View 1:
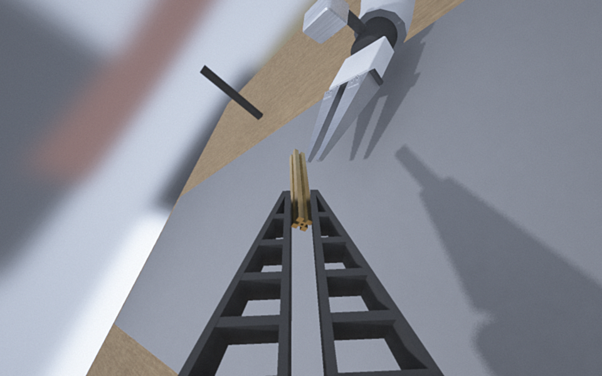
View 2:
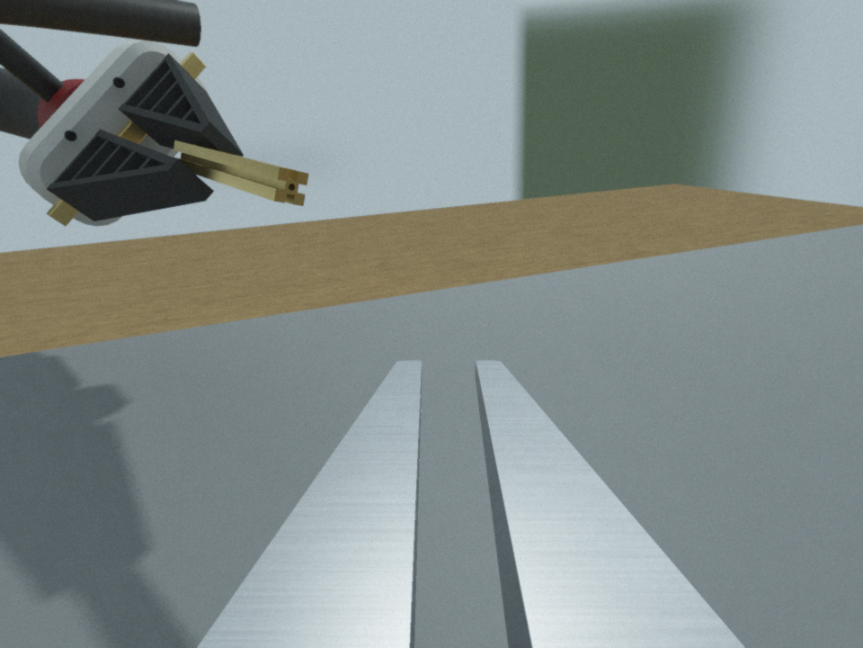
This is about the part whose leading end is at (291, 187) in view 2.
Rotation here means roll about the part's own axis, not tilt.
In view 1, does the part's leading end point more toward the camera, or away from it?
away

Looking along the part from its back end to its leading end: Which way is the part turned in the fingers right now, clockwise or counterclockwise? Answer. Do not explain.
clockwise
